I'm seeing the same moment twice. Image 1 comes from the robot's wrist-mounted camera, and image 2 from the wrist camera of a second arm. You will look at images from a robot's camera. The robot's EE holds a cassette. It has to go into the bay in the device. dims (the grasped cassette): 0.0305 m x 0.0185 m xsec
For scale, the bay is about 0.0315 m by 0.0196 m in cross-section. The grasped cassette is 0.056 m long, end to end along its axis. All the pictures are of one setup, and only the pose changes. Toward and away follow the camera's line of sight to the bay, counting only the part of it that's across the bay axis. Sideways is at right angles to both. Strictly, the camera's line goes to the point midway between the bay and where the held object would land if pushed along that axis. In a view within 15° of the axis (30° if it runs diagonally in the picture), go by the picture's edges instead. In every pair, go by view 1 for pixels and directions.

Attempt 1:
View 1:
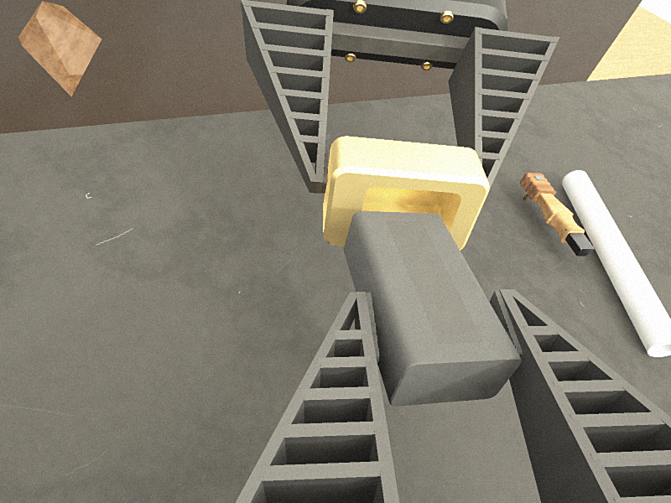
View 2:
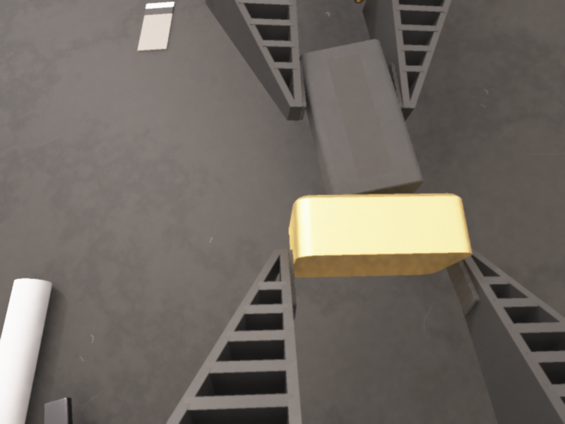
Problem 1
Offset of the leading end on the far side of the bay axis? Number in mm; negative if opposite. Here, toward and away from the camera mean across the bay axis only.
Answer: 2.3
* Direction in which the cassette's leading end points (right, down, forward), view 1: [-0.19, -0.67, 0.72]

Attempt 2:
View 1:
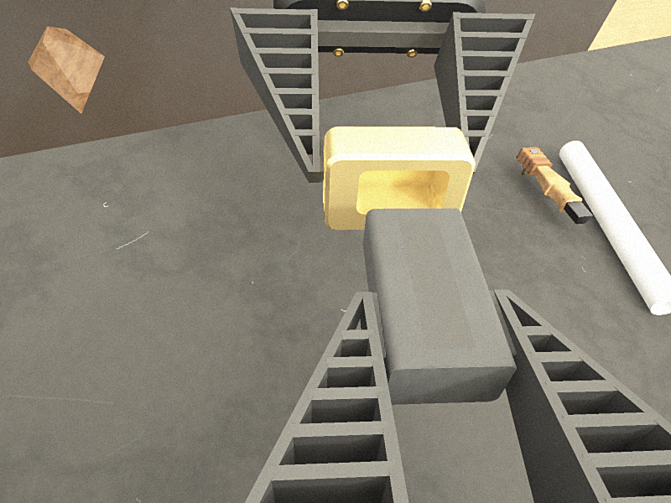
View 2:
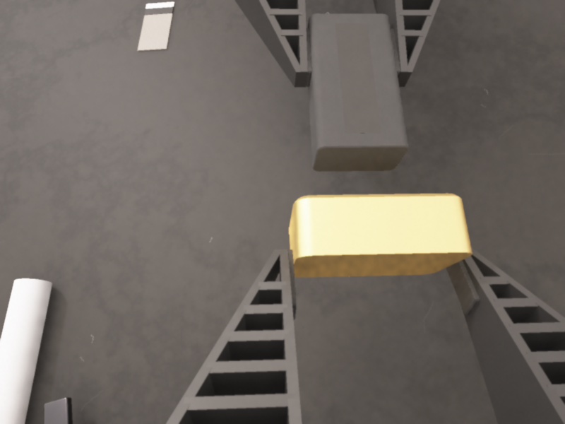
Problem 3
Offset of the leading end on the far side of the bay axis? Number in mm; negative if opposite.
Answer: 0.0
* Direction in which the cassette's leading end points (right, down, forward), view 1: [-0.05, -0.72, 0.69]

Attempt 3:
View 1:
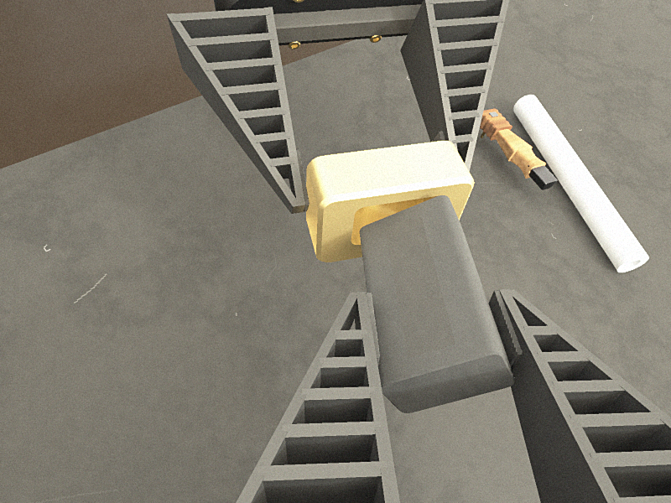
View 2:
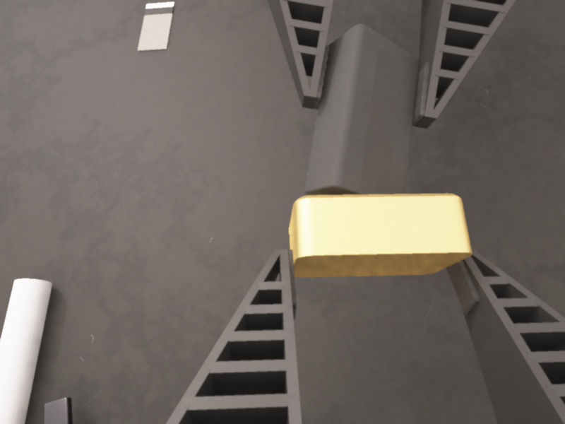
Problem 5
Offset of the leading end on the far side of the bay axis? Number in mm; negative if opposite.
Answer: 2.0
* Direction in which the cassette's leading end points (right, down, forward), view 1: [-0.05, -0.72, 0.69]

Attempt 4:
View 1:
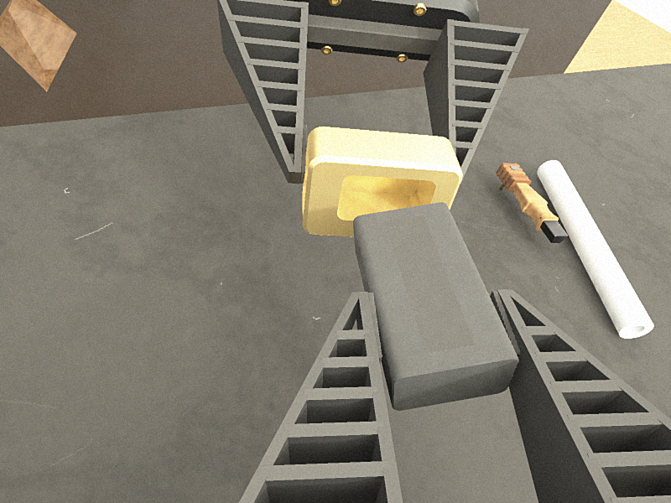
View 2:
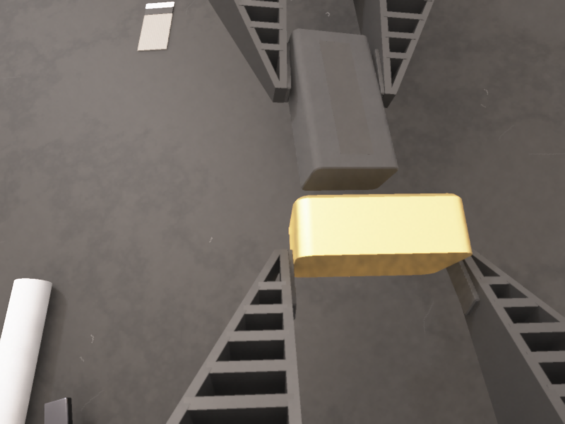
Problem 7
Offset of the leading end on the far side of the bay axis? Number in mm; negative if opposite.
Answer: 2.8
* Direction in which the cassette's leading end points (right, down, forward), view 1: [-0.14, -0.72, 0.68]

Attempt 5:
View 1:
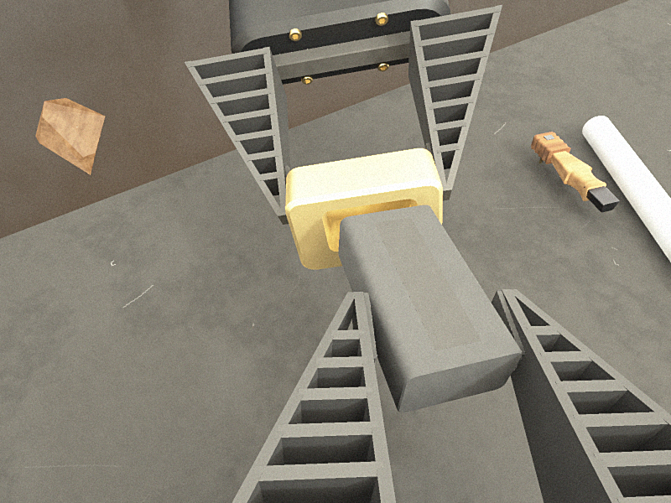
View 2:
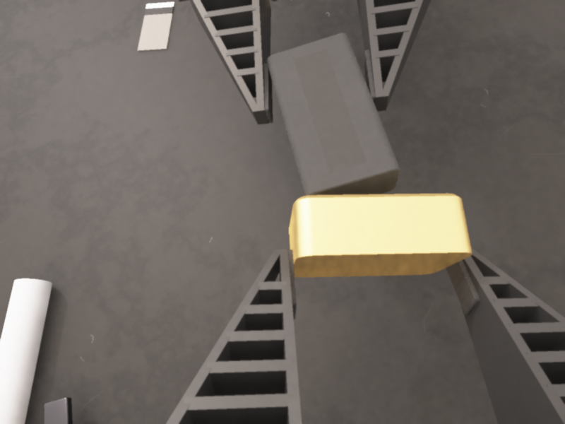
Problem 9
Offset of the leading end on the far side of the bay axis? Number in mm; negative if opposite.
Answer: -2.1
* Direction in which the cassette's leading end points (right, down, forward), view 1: [-0.26, -0.69, 0.67]
